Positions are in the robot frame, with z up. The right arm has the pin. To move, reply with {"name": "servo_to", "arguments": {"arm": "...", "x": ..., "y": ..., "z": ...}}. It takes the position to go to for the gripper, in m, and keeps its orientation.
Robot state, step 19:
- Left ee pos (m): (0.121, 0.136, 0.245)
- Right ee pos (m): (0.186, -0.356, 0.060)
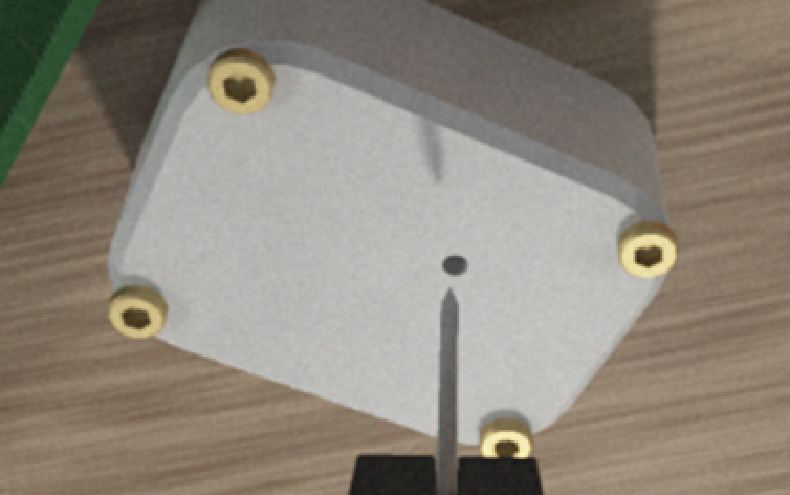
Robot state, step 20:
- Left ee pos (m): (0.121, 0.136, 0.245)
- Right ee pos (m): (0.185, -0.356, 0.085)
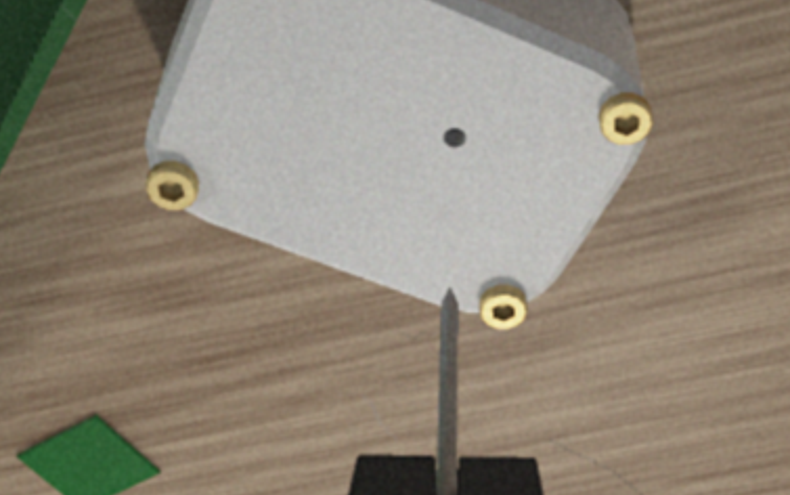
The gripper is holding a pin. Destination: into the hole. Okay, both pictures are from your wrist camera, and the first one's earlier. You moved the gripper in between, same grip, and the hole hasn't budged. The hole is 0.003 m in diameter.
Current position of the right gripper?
(0.185, -0.356, 0.085)
